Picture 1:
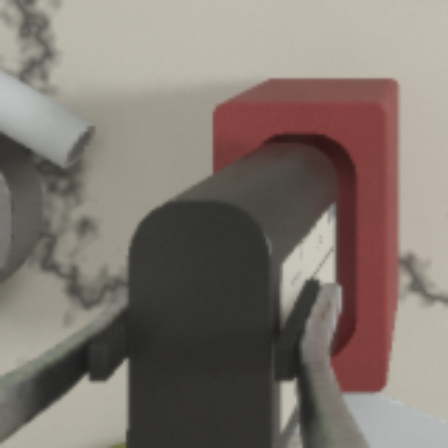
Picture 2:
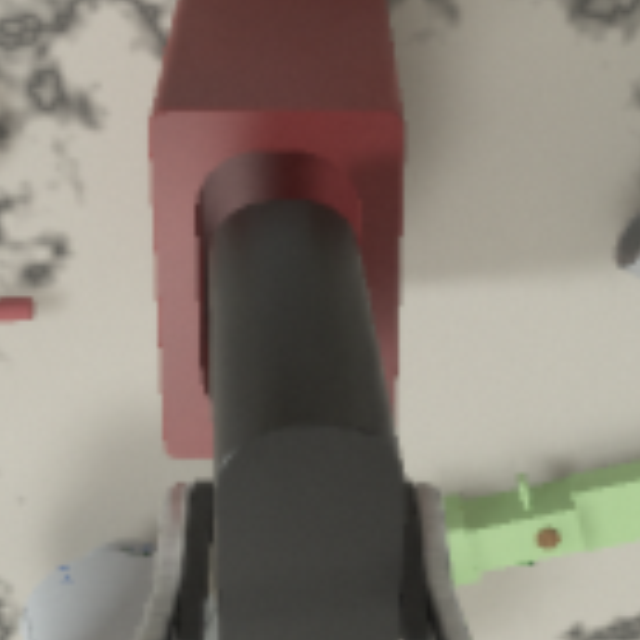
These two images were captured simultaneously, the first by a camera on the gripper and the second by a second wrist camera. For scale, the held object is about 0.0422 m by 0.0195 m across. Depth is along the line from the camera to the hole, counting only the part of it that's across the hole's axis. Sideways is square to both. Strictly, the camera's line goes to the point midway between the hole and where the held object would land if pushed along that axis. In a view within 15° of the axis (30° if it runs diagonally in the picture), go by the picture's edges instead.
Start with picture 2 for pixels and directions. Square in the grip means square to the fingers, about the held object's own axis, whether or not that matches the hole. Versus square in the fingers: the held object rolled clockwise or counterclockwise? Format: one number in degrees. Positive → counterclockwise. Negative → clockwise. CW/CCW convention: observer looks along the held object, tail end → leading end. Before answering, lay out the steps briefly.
Across its leading end, its midline runs from (211, 340) to (356, 334)
Square in the fingers, that would run from (211, 340) to (356, 334)
So it's rolled about 0°
=> 0
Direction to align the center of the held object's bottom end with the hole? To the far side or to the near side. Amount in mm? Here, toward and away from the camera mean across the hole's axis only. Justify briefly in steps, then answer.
Picture 2: leading end at (284, 337), hole at (278, 295)
Picture 1: leading end at (286, 257), hole at (299, 248)
Let g be the gap along the axis, d the offset away from picture 2's camera, and s the offset to the right in picture 2
s ≈ 1.0 mm
In picture 2 it looks 5.5 mm out along the axis: 0.52 g + 0.85 d = 5.5
In picture 1 it looks 2.5 mm out along the axis: 0.32 g - 0.84 d + 0.43 s = 2.5
Solving: g = 9.0 mm, d = 1.0 mm
=> Near side, 1.0 mm
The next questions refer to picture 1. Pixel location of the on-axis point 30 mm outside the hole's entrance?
(269, 302)
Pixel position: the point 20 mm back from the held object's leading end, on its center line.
(256, 293)
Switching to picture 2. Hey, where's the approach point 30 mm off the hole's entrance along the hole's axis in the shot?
(274, 425)
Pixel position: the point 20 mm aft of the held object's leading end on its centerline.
(293, 429)
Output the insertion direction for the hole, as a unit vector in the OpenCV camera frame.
[0.00, -0.42, 0.91]
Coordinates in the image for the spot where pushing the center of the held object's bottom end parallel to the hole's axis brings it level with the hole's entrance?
(285, 301)
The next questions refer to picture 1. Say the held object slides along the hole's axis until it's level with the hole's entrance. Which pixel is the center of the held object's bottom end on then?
(294, 243)
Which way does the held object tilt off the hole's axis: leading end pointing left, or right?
Right
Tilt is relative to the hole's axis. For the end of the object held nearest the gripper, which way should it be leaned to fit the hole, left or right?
right
